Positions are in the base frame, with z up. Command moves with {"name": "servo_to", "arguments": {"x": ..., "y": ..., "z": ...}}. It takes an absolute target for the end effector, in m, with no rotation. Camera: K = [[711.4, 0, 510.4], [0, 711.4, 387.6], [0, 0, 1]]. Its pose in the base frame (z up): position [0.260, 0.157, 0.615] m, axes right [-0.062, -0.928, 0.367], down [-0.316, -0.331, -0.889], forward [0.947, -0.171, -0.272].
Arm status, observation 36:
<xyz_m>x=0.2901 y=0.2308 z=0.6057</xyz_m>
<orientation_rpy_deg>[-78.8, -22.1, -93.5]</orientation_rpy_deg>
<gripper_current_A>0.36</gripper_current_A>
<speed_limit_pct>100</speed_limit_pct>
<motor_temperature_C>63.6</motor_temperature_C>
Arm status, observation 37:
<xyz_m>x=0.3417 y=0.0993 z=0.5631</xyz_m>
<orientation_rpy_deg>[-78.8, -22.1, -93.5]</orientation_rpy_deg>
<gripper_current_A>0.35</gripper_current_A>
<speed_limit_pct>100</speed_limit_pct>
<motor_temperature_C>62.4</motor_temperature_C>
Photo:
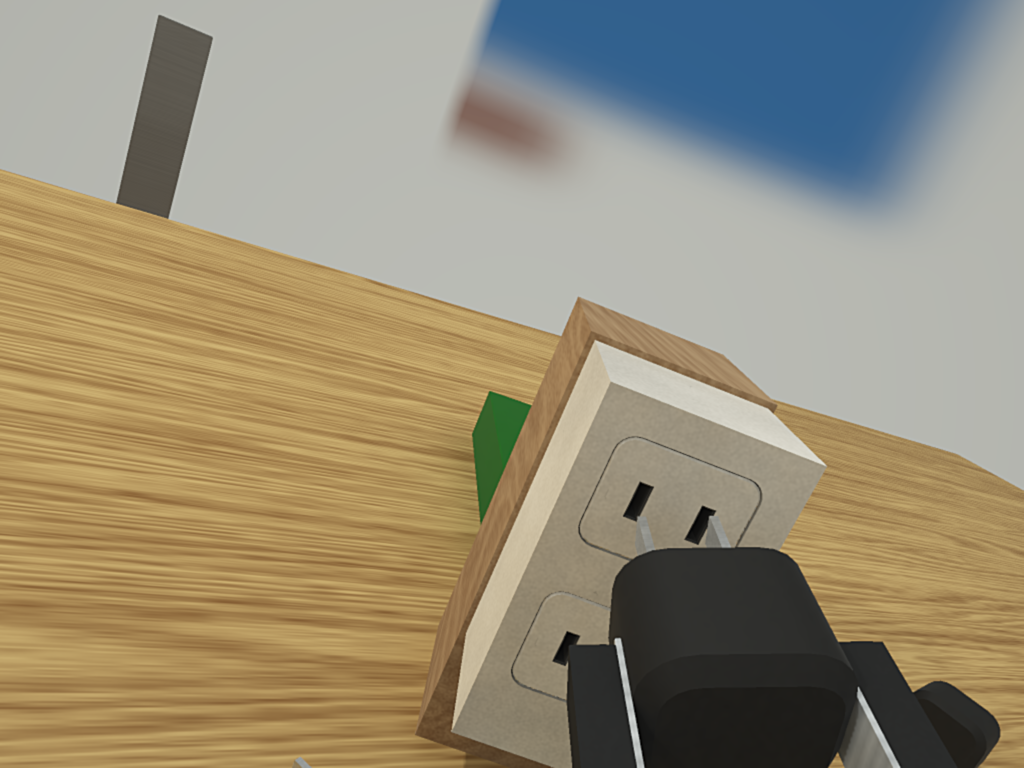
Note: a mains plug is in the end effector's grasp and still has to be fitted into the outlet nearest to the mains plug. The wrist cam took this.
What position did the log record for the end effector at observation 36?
x=0.2901 y=0.2308 z=0.6057

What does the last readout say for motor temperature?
62.4 C

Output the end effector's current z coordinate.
0.5631

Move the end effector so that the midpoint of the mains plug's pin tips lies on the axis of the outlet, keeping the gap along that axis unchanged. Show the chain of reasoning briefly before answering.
Now at x=0.3417 y=0.0993 z=0.5631
Move by x=0.0000 y=-0.0001 z=0.0000
x: 0.3417 + 0.0000 = 0.3417
y: 0.0993 - 0.0001 = 0.0992
z: 0.5631 + 0.0000 = 0.5631
So: {"name": "servo_to", "arguments": {"x": 0.3417, "y": 0.0992, "z": 0.5631}}
